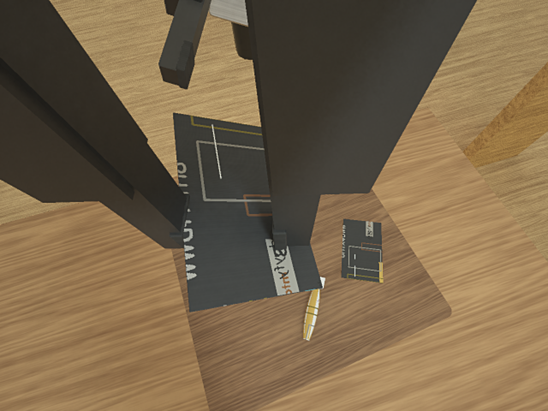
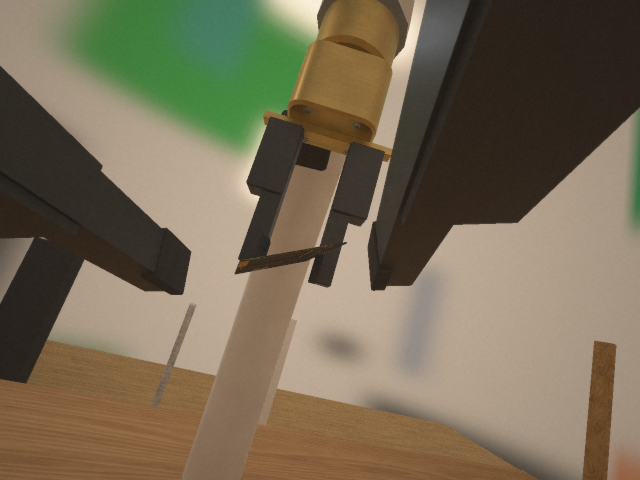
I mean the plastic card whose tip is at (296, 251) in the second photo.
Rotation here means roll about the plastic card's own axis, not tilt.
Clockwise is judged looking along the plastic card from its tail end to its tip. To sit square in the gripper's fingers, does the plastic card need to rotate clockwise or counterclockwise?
counterclockwise

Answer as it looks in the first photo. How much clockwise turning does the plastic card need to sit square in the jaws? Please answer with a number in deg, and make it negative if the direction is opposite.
-29

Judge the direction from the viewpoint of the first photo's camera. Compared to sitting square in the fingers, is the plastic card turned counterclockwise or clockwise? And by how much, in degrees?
29° clockwise
